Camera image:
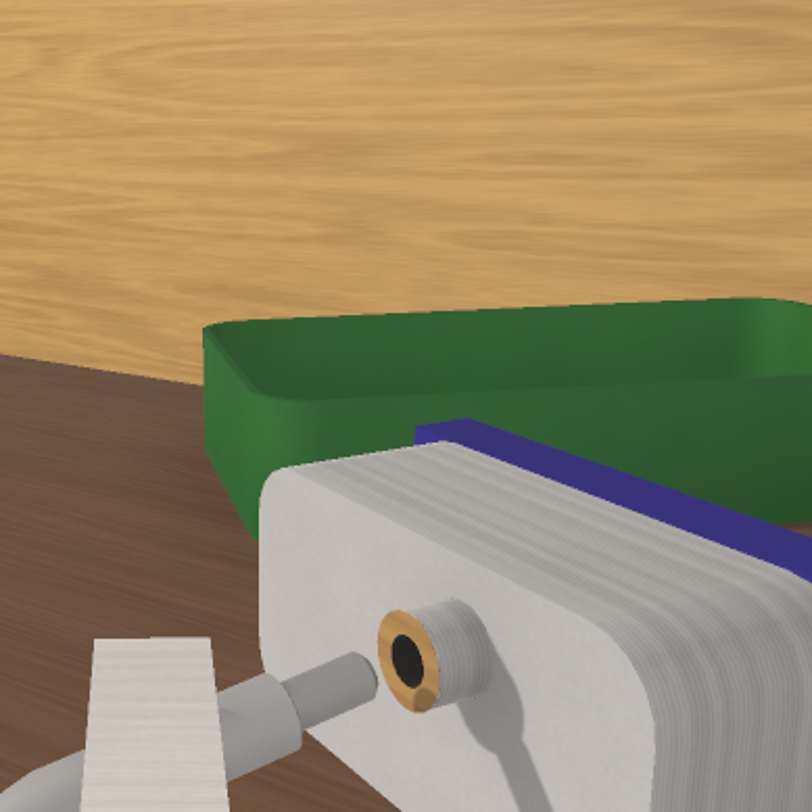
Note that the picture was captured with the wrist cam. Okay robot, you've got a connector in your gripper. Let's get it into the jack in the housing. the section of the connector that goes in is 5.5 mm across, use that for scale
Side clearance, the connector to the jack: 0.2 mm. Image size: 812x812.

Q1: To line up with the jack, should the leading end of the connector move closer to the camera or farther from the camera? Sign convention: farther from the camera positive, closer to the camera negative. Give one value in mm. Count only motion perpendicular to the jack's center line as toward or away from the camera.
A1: 0
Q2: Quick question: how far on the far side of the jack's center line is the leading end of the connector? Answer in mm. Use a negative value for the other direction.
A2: 0
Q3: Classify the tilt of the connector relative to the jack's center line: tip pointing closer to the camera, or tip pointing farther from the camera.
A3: Closer
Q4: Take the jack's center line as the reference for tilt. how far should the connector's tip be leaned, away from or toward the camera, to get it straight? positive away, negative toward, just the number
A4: +6°
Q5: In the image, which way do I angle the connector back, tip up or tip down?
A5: Tip down
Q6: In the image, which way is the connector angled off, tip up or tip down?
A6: Tip up
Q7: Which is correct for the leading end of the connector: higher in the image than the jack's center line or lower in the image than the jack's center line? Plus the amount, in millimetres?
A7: 0 mm
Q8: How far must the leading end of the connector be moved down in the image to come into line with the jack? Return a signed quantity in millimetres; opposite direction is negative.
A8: 0
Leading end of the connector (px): (368, 673)
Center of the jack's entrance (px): (407, 661)
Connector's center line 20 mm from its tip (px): (204, 744)
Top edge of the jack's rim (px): (399, 634)
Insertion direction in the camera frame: [0.91, -0.13, 0.39]
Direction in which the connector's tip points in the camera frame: [0.90, -0.30, 0.33]
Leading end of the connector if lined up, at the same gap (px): (367, 671)
